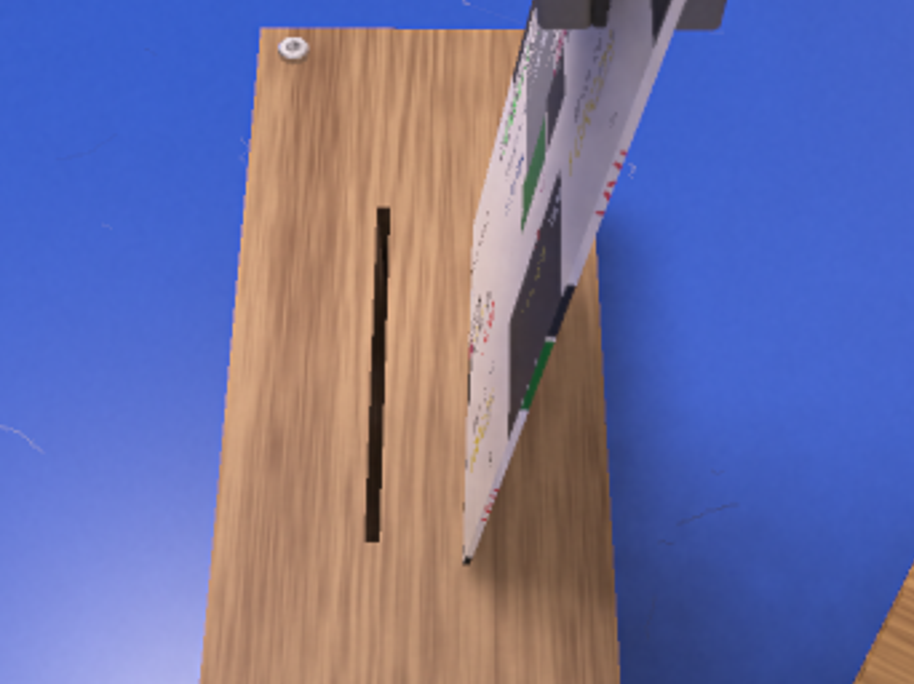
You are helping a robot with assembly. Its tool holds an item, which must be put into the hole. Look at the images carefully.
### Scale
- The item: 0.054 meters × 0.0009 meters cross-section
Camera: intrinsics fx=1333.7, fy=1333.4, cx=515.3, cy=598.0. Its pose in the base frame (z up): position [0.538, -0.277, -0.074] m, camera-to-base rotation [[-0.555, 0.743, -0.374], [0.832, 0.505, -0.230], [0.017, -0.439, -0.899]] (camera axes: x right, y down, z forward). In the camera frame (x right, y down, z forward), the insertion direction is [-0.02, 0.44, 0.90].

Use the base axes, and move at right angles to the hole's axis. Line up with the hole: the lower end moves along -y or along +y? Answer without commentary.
-y
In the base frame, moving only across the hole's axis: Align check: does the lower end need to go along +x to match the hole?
yes
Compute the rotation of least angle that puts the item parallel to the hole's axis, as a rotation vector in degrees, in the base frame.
[9, 7, 0]
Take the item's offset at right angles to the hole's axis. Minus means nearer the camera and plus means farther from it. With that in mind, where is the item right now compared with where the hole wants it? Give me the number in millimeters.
-6.0 mm
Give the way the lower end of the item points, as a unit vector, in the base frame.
[0.11, -0.15, -0.98]
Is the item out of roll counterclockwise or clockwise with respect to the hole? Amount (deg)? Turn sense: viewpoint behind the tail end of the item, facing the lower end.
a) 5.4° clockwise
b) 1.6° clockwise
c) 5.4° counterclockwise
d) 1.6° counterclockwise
b
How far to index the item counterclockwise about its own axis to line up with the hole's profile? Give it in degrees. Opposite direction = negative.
1.6
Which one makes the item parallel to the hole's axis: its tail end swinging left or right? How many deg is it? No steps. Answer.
left, 10.9°
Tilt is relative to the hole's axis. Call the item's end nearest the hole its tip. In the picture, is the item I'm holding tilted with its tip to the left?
Yes
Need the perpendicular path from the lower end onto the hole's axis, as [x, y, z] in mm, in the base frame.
[2.9, -13.2, 0.0]
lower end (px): [471, 385]
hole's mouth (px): [378, 363]
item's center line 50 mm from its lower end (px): [559, 95]
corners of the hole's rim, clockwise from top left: [376, 208], [390, 208], [379, 539], [364, 539]
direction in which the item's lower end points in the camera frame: [-0.21, 0.44, 0.87]
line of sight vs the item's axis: 36.8°
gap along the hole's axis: 2.0 mm
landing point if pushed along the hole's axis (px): [471, 394]
